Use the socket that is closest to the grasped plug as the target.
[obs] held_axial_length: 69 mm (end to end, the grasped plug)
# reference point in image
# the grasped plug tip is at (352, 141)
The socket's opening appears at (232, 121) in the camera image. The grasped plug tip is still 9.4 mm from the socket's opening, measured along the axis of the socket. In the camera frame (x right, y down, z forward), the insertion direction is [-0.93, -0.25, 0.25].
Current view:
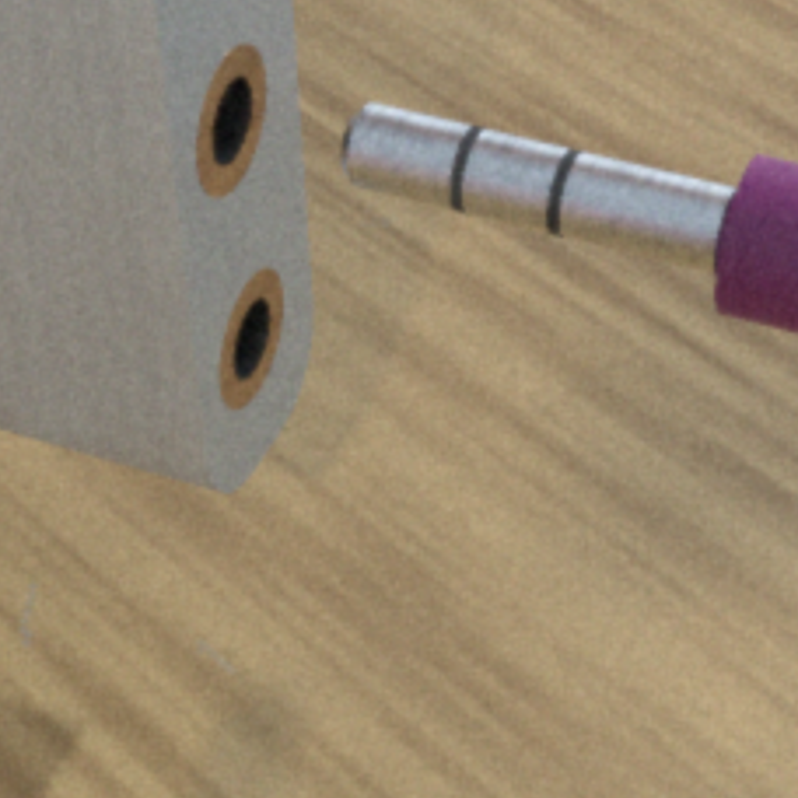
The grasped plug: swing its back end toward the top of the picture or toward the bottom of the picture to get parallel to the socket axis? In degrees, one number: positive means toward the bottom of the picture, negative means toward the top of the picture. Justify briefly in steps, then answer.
Leading end at (352, 141)
30 mm back along its center line: (740, 234)
If it were straight, that would be at (740, 234)
The difference has a component of 0.0 px toward the top of the picture
At about 14.17 px/mm, that's 0.0 / 14.17 = 0.0 mm
Its back end leans asin(0.0 / 30) = 0° that way
Final answer: 0

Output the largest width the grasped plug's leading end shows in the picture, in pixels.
60

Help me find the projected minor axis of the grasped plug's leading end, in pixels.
21

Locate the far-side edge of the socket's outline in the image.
(249, 125)

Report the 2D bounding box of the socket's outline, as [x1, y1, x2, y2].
[211, 75, 252, 166]

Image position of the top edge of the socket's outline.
(242, 75)

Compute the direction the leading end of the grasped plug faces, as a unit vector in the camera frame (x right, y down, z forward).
[-0.93, -0.25, 0.25]

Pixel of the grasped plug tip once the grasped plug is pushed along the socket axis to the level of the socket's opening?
(238, 114)

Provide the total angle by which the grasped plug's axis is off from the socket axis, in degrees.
0
